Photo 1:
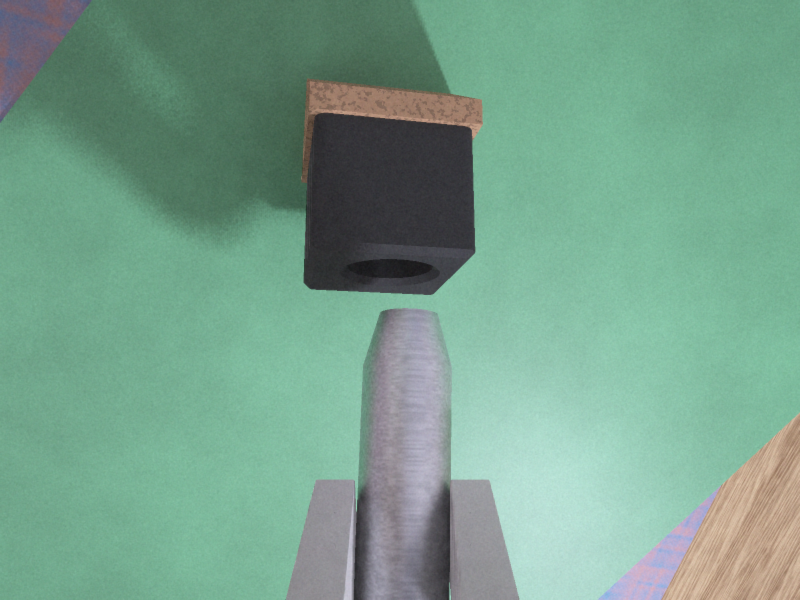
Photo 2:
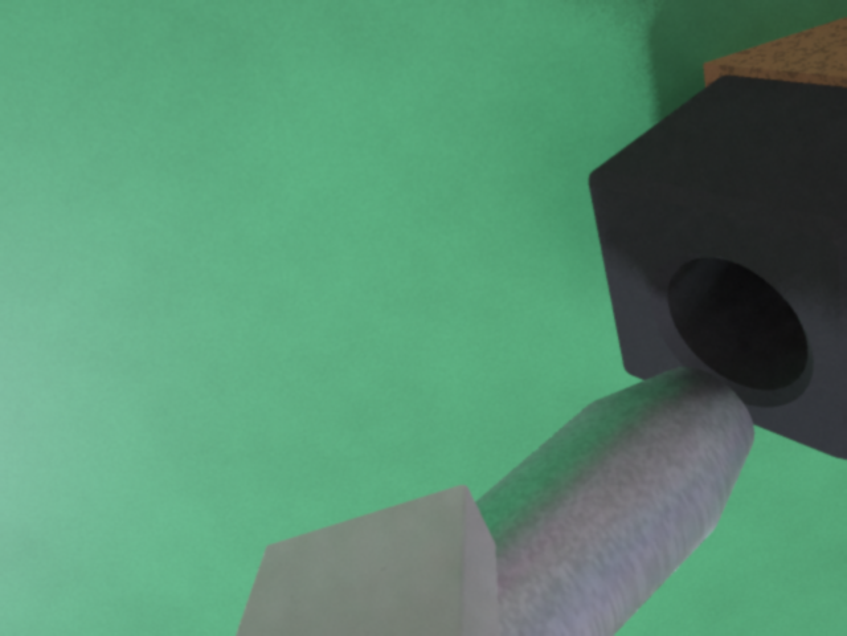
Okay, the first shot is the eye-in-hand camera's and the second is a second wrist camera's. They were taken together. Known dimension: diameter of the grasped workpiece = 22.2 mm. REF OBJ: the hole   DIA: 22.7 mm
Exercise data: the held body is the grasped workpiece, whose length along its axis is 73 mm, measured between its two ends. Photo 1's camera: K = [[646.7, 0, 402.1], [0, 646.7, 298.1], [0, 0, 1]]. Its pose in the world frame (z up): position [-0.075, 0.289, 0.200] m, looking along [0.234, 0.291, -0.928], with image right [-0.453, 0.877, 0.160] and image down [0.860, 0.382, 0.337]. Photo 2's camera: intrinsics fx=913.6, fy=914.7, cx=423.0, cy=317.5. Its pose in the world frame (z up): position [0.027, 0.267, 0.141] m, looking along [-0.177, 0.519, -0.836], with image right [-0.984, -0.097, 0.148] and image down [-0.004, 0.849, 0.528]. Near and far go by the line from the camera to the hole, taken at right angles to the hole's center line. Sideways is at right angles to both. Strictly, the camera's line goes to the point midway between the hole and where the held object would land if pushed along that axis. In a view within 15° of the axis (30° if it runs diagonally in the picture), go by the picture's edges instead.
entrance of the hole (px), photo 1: [389, 273]
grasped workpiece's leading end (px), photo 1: [408, 314]
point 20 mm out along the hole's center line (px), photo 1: [389, 348]
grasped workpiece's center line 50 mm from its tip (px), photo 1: [403, 521]
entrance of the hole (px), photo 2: [726, 332]
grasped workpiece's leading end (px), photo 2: [706, 412]
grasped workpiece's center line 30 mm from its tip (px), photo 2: [560, 550]
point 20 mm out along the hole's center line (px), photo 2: [640, 414]
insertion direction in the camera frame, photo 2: [0.72, -0.54, 0.43]
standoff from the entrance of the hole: 12 mm
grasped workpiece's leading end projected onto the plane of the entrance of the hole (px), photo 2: [754, 363]
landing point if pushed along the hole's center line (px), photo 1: [408, 270]
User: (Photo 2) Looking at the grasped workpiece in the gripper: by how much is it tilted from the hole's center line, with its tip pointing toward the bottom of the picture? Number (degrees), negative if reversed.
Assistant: +1
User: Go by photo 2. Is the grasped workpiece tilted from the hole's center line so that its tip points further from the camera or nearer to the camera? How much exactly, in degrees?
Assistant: further, 1°
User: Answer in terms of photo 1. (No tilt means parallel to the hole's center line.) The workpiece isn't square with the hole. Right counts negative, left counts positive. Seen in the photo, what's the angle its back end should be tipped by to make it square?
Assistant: -2°
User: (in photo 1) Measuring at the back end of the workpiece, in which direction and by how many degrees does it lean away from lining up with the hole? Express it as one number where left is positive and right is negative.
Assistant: +2°
